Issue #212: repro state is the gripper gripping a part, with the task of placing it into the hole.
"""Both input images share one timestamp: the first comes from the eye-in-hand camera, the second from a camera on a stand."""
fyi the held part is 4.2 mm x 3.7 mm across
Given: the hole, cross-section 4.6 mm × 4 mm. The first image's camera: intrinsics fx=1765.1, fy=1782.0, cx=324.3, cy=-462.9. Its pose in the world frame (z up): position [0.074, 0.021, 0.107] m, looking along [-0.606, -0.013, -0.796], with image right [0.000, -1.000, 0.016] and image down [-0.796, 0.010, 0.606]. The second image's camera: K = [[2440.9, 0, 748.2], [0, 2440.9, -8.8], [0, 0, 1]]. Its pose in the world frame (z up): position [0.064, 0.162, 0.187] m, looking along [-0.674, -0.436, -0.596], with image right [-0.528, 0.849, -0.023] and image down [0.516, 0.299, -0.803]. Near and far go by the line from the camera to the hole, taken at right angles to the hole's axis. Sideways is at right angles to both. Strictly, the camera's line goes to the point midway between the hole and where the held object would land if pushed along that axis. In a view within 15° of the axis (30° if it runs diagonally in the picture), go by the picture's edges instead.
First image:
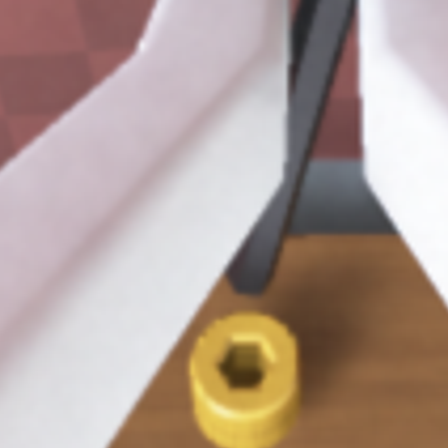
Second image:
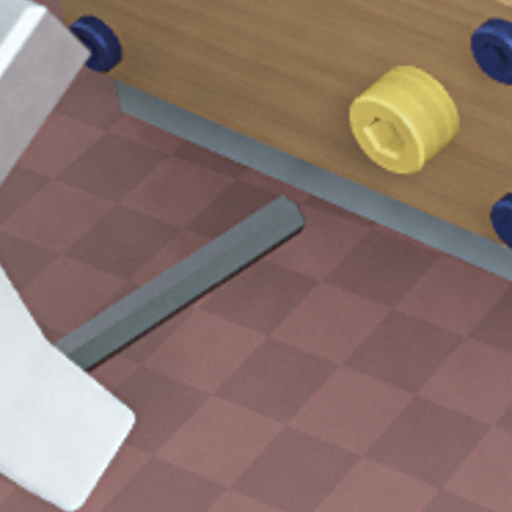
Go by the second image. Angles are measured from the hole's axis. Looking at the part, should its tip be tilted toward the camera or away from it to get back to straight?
away

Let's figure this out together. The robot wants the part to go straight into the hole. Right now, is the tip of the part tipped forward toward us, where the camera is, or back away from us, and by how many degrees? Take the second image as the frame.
Forward toward us, 8 degrees.

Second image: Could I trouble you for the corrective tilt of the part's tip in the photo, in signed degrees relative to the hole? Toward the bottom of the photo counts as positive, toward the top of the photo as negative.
-8°

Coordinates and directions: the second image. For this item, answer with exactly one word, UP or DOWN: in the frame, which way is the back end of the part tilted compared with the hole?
UP

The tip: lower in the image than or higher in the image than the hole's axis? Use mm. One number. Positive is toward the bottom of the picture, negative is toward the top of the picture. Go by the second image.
-0.4
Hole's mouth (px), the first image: (245, 361)
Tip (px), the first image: (248, 276)
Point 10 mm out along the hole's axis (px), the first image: (242, 299)
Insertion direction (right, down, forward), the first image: [0.00, 0.80, 0.61]
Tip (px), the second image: (294, 212)
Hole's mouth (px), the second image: (384, 137)
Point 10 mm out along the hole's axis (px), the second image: (321, 193)
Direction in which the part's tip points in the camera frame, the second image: [0.68, -0.46, 0.57]
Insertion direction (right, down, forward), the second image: [0.53, -0.52, 0.67]
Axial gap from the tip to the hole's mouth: 13.4 mm
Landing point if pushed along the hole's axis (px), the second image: (380, 136)
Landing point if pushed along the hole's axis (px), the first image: (252, 360)
